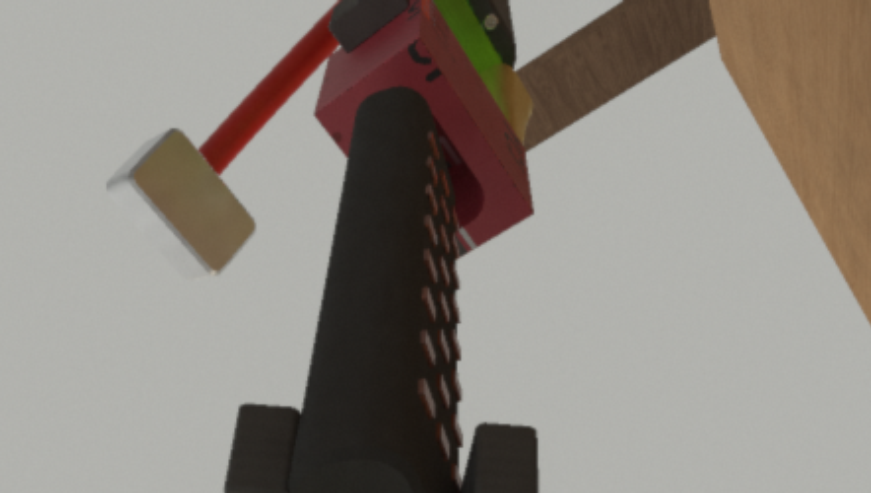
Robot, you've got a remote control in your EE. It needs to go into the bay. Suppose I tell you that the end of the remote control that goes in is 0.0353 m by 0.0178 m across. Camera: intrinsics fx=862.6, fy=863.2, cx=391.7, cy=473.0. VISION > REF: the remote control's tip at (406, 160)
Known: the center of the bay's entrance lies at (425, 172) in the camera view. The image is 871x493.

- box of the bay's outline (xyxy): [365, 103, 483, 233]
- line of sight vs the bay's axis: 26°
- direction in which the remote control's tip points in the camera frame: [0.05, -0.71, 0.71]
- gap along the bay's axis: 15.0 mm
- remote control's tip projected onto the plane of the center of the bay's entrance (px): (408, 133)
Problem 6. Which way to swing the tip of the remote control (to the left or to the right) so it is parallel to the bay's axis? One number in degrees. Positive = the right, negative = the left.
0
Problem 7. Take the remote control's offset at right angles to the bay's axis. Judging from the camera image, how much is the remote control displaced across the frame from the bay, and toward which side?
4.9 mm toward the left
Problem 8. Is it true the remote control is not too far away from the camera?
Yes
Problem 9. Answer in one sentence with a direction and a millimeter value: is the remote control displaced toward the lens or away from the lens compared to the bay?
It is displaced 9.9 mm toward the lens.
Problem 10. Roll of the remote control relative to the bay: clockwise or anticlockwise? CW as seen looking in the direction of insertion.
clockwise
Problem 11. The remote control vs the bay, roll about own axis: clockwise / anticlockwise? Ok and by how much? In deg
18° clockwise
